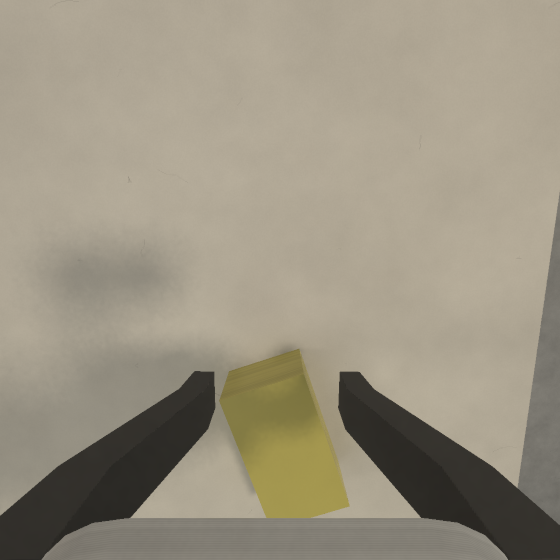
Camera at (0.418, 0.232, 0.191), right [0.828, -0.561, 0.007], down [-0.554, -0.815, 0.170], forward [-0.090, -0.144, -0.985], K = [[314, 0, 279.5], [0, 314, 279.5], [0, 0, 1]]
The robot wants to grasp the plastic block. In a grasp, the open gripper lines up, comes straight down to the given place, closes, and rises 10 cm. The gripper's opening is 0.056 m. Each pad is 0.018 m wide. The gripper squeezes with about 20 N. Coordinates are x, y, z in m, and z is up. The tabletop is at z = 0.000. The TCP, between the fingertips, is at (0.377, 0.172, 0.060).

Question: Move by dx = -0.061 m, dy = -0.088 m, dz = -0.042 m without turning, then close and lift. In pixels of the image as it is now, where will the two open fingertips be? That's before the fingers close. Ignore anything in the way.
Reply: (232, 511) and (319, 511)

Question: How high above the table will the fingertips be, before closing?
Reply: 0.018 m

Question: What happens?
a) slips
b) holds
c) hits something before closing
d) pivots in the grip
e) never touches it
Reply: a

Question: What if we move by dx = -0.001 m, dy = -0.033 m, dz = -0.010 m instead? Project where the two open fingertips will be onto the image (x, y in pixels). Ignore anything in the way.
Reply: (255, 431) and (367, 431)

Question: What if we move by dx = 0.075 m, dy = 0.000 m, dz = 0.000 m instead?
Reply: (355, 299) and (485, 299)
